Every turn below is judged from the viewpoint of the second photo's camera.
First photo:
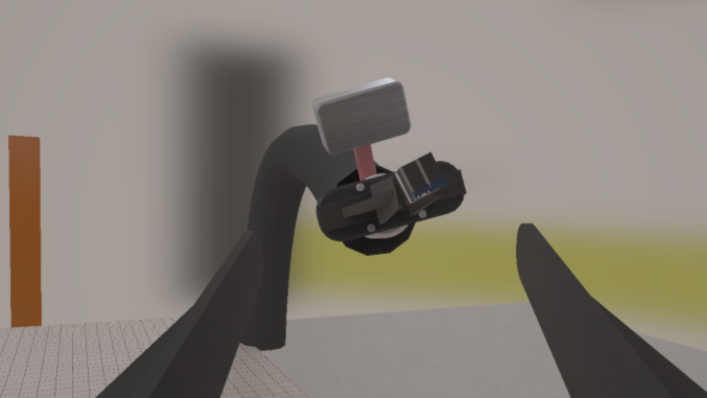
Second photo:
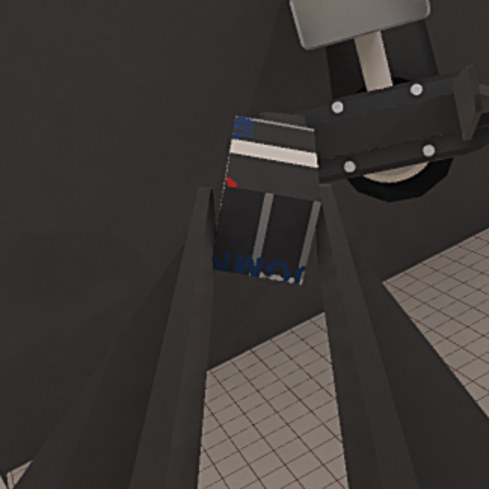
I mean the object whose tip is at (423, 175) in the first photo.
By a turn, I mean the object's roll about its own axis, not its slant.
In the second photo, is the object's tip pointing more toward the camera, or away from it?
Away
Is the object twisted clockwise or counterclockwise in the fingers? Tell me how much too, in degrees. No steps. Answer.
12° clockwise
